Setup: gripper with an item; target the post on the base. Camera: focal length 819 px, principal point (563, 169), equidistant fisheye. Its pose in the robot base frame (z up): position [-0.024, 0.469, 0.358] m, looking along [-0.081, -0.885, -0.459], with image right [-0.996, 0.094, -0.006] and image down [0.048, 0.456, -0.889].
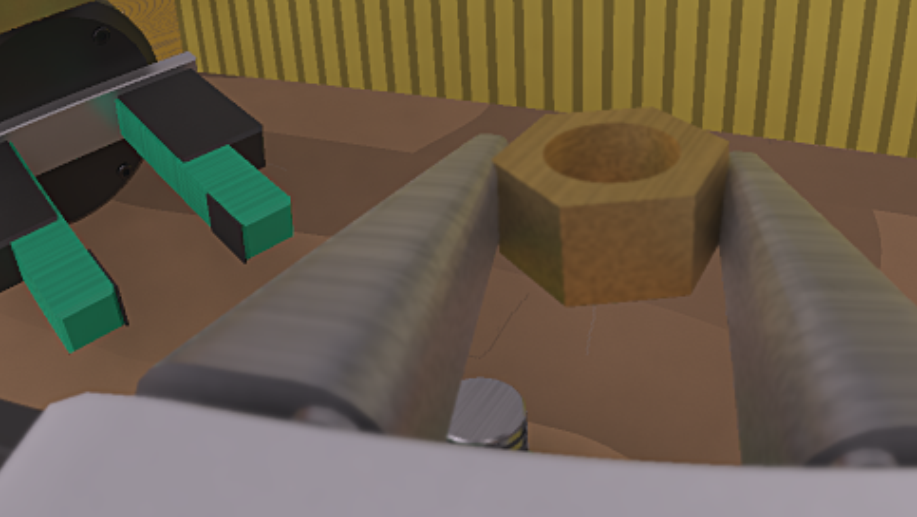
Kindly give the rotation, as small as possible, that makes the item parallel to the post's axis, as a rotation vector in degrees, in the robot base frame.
[-1, -2, 0]
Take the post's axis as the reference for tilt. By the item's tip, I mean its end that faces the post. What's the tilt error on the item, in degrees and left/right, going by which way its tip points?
2° right
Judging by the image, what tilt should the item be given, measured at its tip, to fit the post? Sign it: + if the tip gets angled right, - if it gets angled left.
-2°
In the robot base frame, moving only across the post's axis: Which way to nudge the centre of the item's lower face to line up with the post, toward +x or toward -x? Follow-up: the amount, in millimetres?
+x, 19.8 mm
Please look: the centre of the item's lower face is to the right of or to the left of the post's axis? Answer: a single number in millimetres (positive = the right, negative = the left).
20.1
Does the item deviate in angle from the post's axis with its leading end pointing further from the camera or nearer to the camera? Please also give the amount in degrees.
nearer, 1°
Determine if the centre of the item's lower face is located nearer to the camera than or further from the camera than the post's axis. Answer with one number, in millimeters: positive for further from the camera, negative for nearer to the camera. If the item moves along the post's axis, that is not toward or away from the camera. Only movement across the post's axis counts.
-5.8
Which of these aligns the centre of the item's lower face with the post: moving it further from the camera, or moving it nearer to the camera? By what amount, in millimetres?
further, 5.8 mm
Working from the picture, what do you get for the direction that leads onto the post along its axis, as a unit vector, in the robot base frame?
[0.00, 0.00, -1.00]
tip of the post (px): (477, 407)
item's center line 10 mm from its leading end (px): (612, 176)
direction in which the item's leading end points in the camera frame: [0.05, 0.89, 0.45]
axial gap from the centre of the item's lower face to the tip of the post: 33.8 mm
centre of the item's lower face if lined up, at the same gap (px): (461, 226)
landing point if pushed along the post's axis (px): (607, 429)
